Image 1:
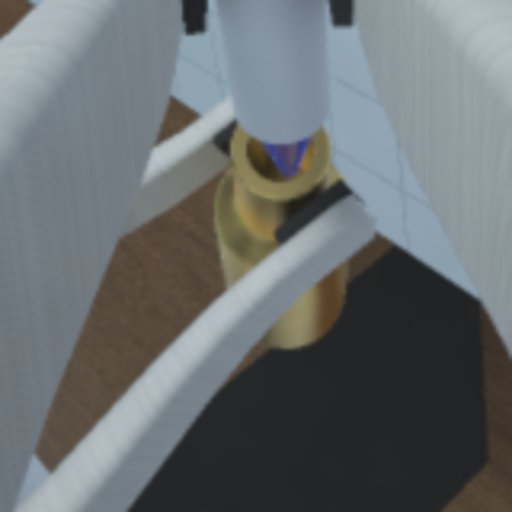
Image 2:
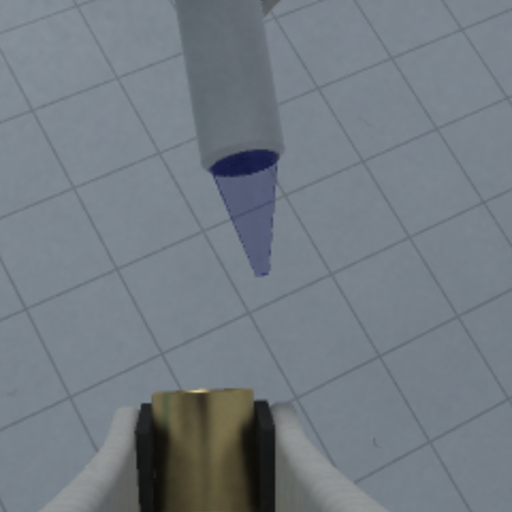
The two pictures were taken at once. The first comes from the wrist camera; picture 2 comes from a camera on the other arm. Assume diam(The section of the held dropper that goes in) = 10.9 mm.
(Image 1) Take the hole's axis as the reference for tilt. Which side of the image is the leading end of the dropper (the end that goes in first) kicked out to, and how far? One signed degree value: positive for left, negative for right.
-2°

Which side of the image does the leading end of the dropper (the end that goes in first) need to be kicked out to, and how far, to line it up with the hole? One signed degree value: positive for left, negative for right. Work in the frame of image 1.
2°

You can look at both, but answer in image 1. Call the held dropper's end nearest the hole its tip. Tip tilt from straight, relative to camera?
7° toward the camera.

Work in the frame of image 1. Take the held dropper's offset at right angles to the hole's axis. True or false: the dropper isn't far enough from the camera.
True

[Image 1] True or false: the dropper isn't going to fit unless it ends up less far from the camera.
False

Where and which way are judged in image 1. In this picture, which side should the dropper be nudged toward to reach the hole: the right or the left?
It should be nudged toward the left.

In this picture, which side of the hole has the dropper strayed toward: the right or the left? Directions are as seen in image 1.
It has strayed toward the right.

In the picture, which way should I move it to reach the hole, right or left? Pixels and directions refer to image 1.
left
